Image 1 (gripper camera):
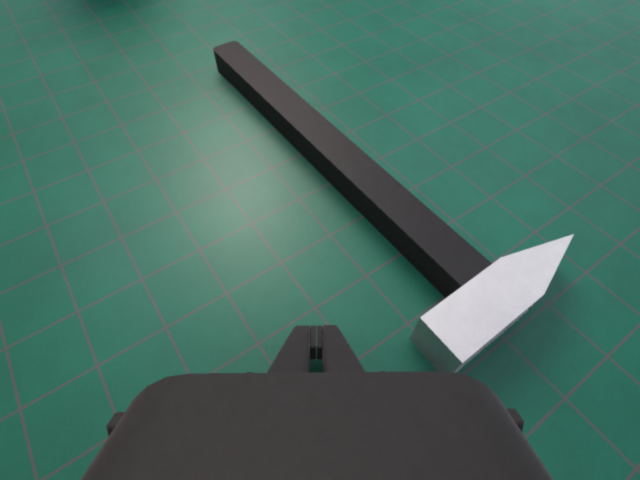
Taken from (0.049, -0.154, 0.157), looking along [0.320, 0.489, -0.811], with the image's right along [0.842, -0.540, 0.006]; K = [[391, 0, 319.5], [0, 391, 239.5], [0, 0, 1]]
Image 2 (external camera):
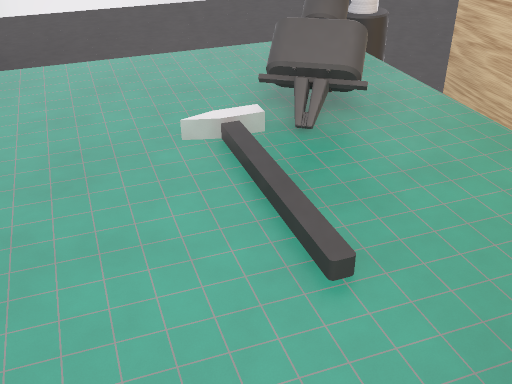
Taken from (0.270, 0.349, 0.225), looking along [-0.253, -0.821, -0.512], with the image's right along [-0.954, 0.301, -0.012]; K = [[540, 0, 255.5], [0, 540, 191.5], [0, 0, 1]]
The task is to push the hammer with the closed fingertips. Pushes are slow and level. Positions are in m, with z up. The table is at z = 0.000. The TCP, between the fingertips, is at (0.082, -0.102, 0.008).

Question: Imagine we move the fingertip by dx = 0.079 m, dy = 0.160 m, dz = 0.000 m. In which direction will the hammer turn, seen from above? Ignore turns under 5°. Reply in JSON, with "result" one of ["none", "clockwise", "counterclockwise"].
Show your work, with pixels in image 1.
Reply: The push goes from (316, 330) to (288, 79).
In image 1, it goes mostly up.
The center of mass is at (455, 271).
The push's line passes left of the center of mass.
Pushing up, left of the center of mass, turns it clockwise.
Answer: {"result": "clockwise"}

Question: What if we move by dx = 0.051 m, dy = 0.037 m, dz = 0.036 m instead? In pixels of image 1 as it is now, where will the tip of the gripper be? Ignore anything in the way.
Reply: (371, 162)

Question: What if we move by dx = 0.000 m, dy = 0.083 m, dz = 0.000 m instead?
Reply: (228, 200)

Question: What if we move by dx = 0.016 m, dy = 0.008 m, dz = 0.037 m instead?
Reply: (342, 248)
